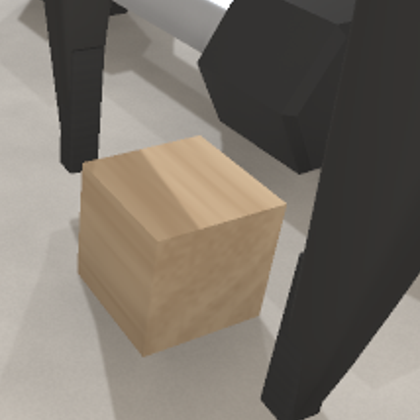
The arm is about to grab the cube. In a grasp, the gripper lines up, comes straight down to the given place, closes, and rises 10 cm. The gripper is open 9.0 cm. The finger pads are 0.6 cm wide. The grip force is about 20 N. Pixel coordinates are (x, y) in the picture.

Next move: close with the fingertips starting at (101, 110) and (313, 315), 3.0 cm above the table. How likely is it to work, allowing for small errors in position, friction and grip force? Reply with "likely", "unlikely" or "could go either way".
likely
